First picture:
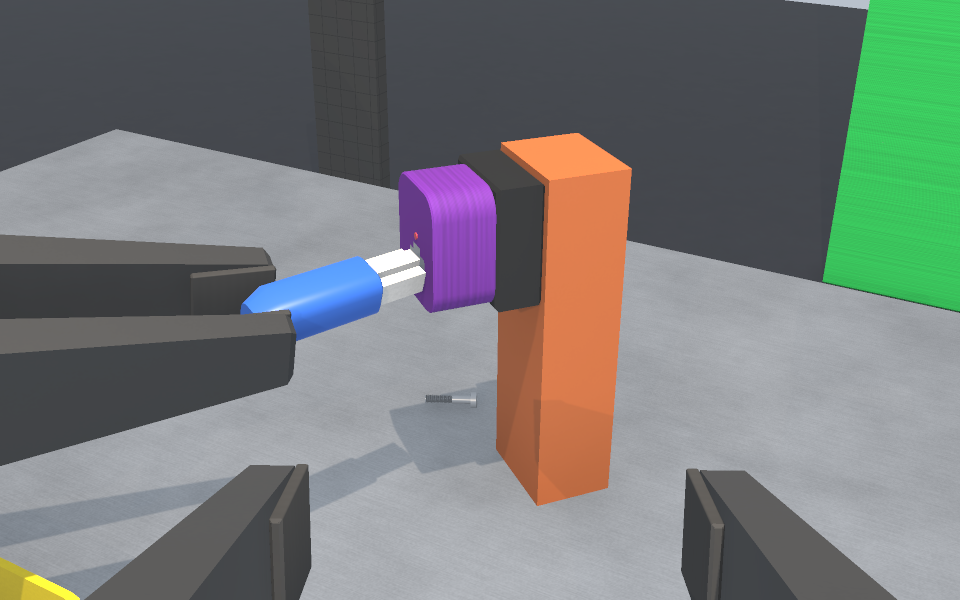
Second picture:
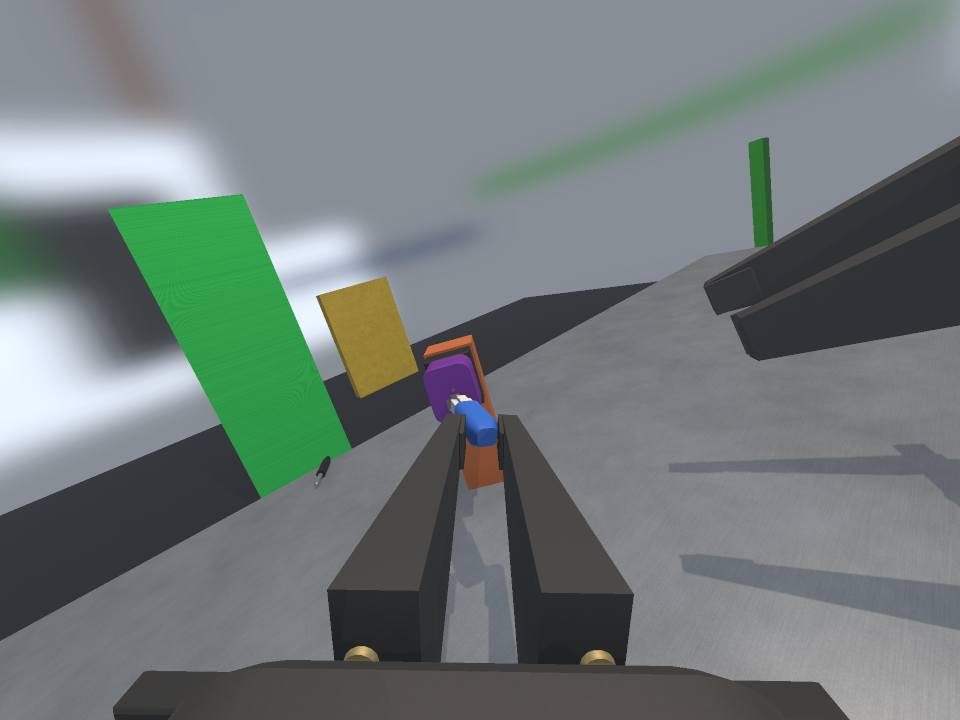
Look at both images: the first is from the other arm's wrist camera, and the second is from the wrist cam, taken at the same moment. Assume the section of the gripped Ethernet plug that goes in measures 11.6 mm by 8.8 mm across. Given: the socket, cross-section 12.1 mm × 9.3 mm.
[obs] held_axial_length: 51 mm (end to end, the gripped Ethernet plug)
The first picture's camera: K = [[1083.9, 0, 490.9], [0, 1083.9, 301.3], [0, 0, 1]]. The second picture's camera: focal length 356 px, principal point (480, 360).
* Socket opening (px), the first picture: (417, 263)
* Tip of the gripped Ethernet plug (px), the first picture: (412, 269)
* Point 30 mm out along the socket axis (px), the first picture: (311, 281)
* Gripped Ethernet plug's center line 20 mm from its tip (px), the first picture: (352, 289)
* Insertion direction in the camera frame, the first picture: [0.92, -0.17, 0.35]
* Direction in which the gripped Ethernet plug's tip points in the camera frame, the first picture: [0.77, -0.28, 0.58]
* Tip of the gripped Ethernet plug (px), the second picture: (460, 404)
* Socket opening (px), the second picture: (457, 402)
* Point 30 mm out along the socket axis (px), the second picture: (454, 425)
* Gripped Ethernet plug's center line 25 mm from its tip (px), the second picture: (472, 418)
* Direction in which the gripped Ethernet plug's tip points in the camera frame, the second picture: [-0.29, -0.18, 0.94]
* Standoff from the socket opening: 0.20 cm
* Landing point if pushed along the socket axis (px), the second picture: (460, 402)
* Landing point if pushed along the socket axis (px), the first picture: (419, 268)
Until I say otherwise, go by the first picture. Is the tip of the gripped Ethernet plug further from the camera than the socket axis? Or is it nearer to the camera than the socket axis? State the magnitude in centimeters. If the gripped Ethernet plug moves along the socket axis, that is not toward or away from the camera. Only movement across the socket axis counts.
0.15 cm nearer
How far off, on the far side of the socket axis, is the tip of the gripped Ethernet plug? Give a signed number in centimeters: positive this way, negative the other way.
-0.15
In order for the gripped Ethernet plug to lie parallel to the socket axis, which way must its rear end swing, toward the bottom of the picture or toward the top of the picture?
Up
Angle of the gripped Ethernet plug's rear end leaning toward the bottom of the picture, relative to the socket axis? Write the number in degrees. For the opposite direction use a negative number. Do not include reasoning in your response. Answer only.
7
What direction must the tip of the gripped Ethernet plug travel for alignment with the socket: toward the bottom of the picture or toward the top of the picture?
Up
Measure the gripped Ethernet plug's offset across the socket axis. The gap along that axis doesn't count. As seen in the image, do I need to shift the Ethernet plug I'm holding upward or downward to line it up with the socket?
upward
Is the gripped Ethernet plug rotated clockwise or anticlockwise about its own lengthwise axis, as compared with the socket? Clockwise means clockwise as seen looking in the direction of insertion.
Clockwise
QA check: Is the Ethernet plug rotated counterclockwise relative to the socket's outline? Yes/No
No
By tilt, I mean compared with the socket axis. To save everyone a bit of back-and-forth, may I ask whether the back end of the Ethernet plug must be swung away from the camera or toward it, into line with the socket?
Away
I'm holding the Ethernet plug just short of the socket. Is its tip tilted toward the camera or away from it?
Away from the camera.
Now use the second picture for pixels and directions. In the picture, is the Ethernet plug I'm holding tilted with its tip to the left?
Yes
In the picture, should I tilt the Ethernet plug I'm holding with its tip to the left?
No
